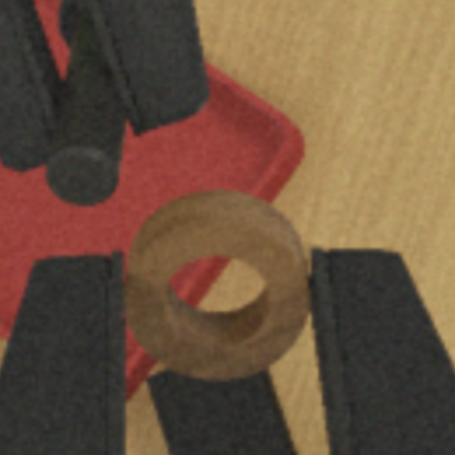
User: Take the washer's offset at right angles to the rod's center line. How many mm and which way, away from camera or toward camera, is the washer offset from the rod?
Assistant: 4 mm toward the camera.
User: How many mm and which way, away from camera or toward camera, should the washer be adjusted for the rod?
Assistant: 4 mm away from the camera.
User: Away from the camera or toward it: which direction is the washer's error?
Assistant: Toward the camera.
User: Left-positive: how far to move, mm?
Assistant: 12 mm
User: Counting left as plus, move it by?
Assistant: 12 mm
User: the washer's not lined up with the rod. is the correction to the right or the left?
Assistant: to the left
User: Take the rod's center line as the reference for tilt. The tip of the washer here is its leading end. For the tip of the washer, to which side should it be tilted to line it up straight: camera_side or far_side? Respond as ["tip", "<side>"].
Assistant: ["tip", "camera_side"]
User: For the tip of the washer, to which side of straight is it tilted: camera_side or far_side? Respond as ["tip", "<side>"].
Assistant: ["tip", "far_side"]
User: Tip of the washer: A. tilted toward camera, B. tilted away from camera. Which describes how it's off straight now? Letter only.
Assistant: B
